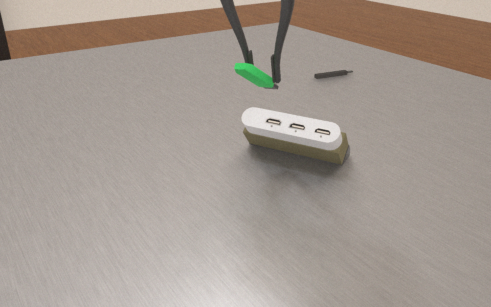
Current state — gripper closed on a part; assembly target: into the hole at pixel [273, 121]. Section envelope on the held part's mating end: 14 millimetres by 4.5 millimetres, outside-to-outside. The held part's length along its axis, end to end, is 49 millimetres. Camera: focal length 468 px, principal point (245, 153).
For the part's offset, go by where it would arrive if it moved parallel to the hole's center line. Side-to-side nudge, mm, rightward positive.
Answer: -11.7 mm

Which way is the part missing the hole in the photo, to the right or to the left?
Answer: It's missing it to the right.

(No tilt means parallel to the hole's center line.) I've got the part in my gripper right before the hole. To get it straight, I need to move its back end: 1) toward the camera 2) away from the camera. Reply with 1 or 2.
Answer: 2

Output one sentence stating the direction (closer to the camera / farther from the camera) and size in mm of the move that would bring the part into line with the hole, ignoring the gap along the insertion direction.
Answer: Move it 12.9 mm closer to the camera.

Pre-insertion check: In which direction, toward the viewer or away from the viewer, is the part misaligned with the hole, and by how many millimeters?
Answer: Away from the viewer, 12.9 mm

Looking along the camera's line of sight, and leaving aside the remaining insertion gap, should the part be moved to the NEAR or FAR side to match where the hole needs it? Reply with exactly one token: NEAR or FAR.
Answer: NEAR

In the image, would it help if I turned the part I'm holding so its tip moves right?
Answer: No
